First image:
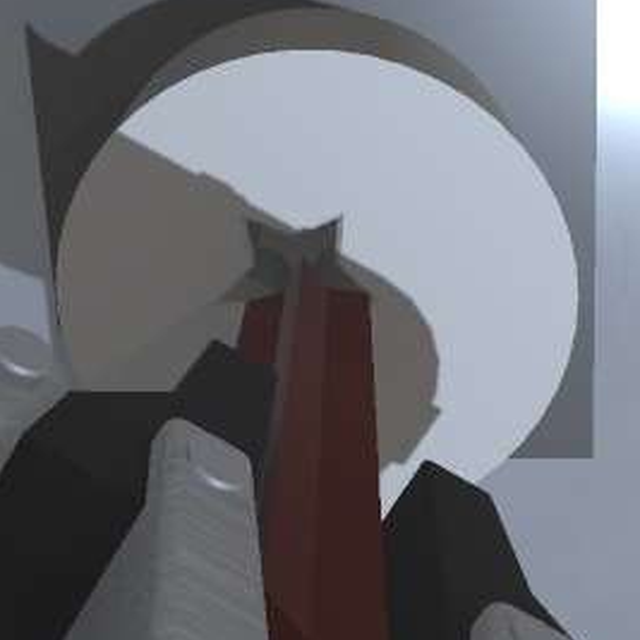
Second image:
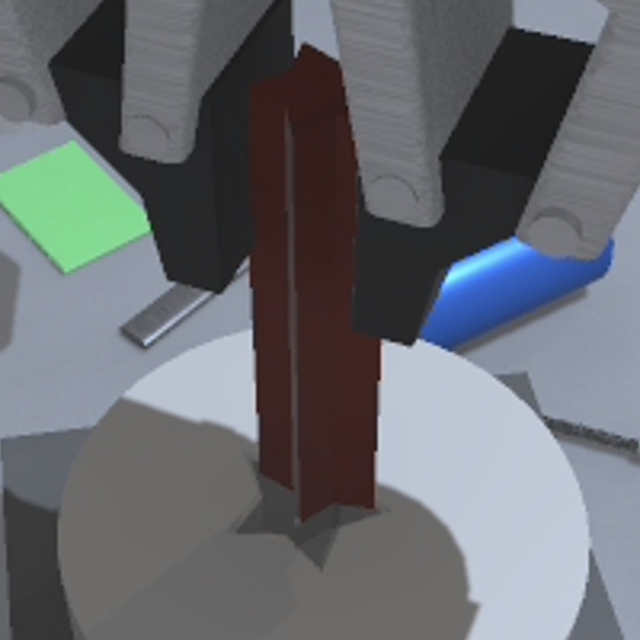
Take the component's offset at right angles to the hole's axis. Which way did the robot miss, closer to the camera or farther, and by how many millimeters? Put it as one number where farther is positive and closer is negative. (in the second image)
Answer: -1.3 mm
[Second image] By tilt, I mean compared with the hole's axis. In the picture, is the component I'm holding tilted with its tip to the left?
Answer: No
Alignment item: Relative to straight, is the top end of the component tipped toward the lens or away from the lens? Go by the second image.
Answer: The top end is tipped 3° away from the lens.
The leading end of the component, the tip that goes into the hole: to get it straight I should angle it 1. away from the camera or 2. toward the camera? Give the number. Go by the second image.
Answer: 1
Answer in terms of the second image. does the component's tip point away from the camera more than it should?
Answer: no
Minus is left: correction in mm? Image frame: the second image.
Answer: -2.4 mm
